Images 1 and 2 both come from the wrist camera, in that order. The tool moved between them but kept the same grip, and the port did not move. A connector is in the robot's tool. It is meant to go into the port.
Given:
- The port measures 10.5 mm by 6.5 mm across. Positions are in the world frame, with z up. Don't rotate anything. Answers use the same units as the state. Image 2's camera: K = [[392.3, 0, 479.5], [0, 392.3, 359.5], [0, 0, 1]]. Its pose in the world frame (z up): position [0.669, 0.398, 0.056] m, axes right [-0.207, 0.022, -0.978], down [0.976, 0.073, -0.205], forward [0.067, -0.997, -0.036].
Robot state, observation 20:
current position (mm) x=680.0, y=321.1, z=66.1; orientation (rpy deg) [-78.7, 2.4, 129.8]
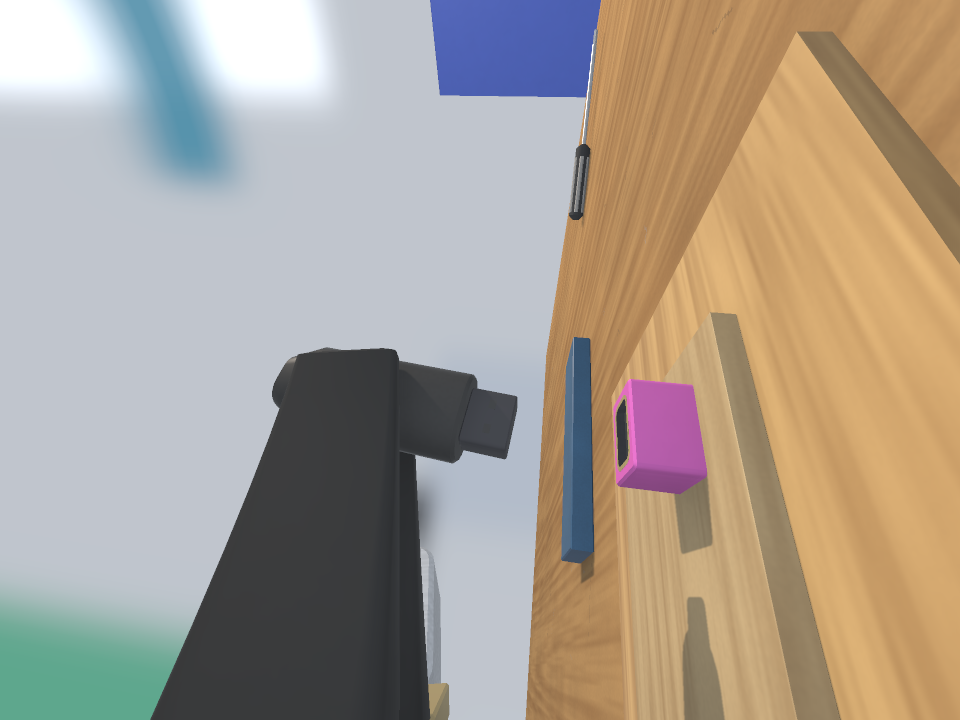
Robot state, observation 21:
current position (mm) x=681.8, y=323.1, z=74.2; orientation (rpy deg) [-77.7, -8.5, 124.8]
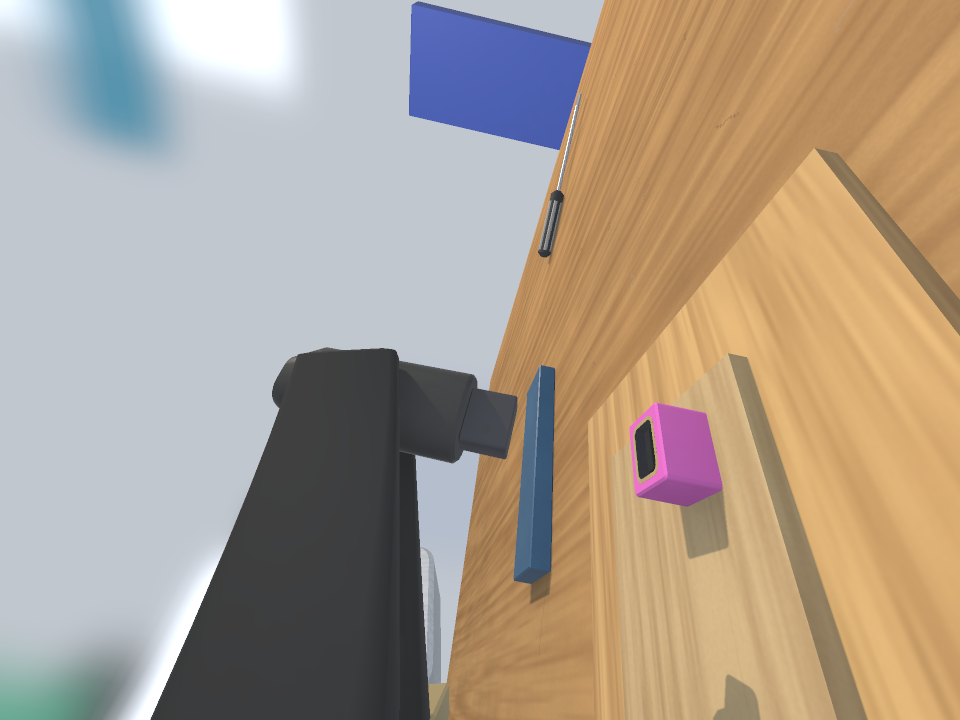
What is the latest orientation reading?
[-77.7, -8.5, 124.8]
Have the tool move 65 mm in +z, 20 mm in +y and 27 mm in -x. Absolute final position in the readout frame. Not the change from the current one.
x=654.8, y=343.1, z=139.2
